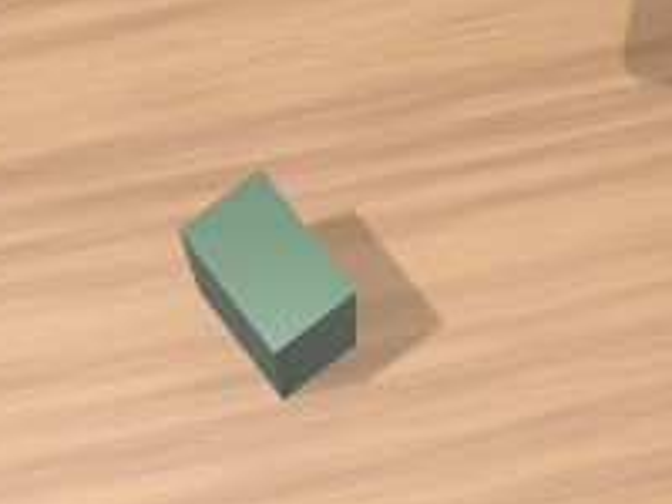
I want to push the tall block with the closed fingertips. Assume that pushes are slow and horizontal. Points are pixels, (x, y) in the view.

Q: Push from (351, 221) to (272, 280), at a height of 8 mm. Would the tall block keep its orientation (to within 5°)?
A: No.
